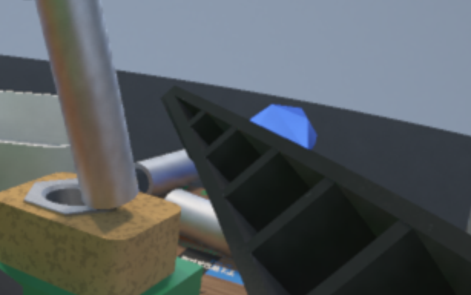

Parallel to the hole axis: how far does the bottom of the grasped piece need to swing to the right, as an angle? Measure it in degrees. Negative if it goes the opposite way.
-14
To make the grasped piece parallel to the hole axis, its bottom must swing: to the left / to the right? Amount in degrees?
14 deg left
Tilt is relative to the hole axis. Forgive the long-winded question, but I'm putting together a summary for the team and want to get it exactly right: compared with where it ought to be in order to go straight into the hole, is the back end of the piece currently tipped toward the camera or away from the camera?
Toward
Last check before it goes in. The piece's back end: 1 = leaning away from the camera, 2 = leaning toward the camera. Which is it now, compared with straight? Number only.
2
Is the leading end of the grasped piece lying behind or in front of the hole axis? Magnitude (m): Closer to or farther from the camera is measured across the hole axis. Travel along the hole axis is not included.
0.0143 m in front
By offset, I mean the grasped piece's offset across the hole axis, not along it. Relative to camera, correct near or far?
Far
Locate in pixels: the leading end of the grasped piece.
(110, 194)
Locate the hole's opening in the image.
(73, 194)
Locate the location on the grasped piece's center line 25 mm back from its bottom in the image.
(100, 147)
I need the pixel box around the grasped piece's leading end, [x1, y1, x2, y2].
[82, 180, 138, 209]
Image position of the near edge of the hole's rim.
(72, 204)
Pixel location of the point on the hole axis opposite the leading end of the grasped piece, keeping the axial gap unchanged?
(73, 182)
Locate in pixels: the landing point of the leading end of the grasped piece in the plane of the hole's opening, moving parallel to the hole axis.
(109, 206)
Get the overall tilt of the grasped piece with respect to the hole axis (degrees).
16
